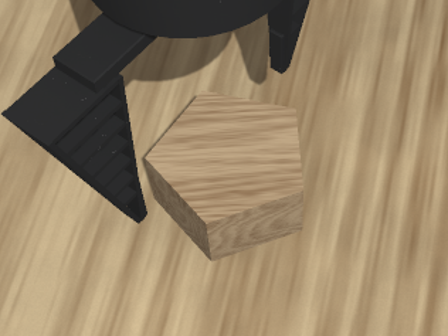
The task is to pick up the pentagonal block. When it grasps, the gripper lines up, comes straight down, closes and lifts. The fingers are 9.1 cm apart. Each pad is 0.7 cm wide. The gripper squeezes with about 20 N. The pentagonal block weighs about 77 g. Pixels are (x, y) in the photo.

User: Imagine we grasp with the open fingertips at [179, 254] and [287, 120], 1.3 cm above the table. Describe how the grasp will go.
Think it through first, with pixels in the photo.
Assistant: Way in: clear.
The fingers overlap it by 2.1 cm from their tips.
Width at the pads: 7.0 cm
Once gripped, the pads press on it about 20° from head-on.
Weight: about 77 g
Center of mass: [232, 173], 0.3 cm horizontally from the middle of where it's gripped
The pads can hold that.
Answer: It's held firmly, and lifts cleanly.
